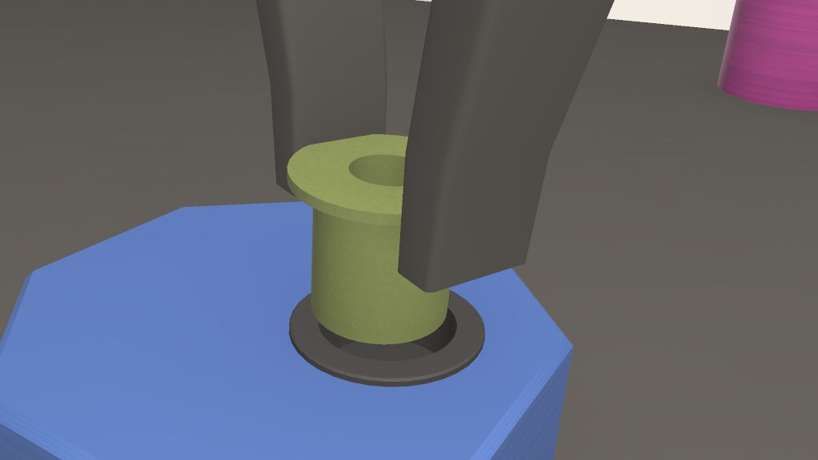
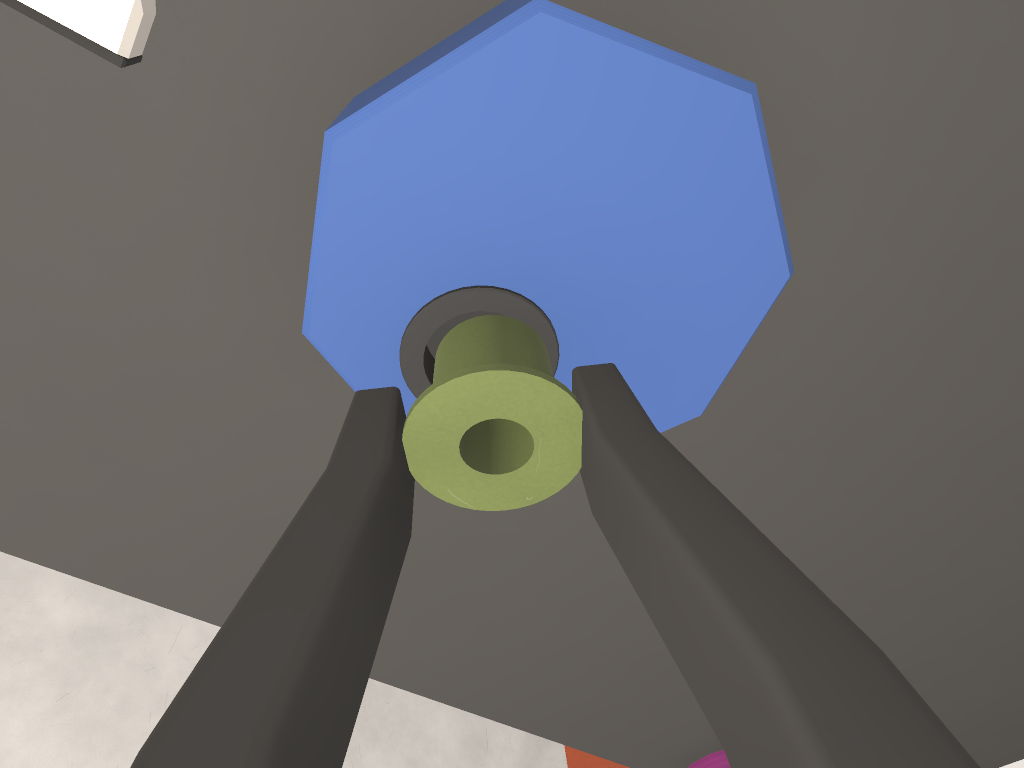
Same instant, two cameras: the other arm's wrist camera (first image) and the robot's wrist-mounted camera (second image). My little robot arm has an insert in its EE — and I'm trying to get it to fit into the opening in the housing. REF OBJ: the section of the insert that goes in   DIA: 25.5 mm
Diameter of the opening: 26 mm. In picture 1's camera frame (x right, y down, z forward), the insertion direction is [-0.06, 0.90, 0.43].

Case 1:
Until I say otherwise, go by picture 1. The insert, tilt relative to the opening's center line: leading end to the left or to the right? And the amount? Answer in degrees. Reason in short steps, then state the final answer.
Leading end at [379, 304]
20 mm back along its center line: [386, 208]
If it were straight, that would be at [383, 206]
The difference has a component of 2.3 px to the right
At about 5.68 px/mm, that's 2.3 / 5.68 = 0.4 mm
Its rear end leans asin(0.4 / 20) = 1° that way, so its leading end points to the left
Final answer: 1° left
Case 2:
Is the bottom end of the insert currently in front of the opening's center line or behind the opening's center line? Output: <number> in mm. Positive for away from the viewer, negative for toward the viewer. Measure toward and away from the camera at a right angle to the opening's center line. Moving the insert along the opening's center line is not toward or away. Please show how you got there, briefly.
Picture 1: leading end at [379, 304], opening at [387, 320]
Picture 2: leading end at [492, 365], opening at [480, 361]
Let g be the gap along the axis, d the offset away from picture 1's camera, and s the offset to the right in picture 1
s ≈ -1.7 mm
In picture 1 it looks 3.0 mm out along the axis: 0.85 g + 0.53 d = 3.0
In picture 2 it looks 2.5 mm across the axis (right is positive): 0.82 d - 0.57 s = 2.5
Solving: g = 2.4 mm, d = 1.9 mm
Final answer: 1.9
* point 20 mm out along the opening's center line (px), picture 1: [392, 223]
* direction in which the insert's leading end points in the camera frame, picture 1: [-0.08, 0.89, 0.46]
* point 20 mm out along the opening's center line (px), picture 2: [486, 416]
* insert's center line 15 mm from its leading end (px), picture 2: [494, 406]
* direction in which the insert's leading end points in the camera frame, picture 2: [-0.06, -0.58, 0.81]
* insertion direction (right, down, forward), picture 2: [-0.10, -0.58, 0.81]
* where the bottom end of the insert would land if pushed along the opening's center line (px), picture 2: [491, 359]
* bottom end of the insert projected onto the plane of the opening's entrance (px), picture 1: [378, 315]
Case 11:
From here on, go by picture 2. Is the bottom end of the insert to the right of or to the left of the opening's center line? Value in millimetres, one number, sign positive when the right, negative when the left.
2.5
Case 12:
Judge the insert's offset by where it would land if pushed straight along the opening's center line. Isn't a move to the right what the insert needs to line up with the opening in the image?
No
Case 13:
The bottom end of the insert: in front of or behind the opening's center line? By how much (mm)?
0.3 mm in front
